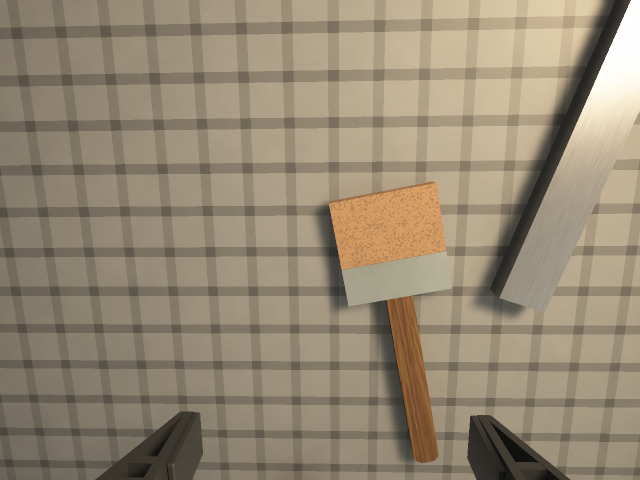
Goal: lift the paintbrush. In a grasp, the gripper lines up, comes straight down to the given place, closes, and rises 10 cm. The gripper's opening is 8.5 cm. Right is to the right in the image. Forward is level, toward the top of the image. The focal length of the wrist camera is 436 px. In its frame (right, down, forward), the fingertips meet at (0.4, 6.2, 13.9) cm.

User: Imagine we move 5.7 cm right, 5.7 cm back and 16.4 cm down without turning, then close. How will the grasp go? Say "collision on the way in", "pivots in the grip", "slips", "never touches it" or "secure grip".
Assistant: secure grip

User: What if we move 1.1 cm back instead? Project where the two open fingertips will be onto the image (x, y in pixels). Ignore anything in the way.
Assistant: (203, 461) and (465, 465)
